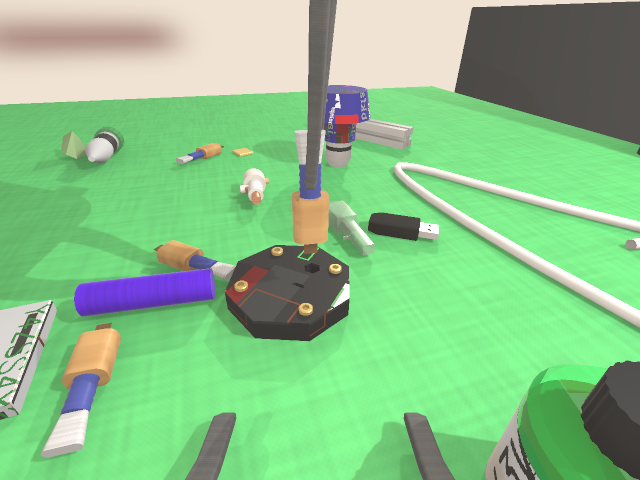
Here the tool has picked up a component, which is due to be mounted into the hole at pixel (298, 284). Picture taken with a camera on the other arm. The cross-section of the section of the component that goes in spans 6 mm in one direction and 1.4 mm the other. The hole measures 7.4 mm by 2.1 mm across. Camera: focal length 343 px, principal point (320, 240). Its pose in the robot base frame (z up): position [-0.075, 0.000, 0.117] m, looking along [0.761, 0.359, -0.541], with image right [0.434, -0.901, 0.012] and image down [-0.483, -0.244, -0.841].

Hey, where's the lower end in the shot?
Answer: (310, 252)

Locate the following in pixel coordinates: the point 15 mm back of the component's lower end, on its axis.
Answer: (310, 223)

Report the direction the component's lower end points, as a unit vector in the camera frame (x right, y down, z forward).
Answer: [-0.01, 0.84, 0.54]

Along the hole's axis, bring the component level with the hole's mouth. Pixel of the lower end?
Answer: (310, 286)

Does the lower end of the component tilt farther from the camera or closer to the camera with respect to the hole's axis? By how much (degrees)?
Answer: 0°

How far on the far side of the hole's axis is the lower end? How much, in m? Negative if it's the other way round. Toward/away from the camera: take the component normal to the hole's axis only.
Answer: -0.0010

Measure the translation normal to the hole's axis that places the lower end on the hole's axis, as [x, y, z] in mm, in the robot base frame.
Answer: [-1.9, 5.6, 0.0]

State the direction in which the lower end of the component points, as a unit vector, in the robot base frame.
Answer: [0.00, 0.00, -1.00]

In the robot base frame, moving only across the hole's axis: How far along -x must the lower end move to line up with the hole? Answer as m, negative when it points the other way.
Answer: +0.0019

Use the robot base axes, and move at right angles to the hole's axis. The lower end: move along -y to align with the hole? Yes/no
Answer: no

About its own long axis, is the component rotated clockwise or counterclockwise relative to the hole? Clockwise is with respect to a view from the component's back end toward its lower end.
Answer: counterclockwise

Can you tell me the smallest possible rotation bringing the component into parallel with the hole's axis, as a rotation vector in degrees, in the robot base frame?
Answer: [0, 0, 0]

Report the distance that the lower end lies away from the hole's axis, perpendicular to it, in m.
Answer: 0.0059

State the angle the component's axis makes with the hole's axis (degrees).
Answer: 0
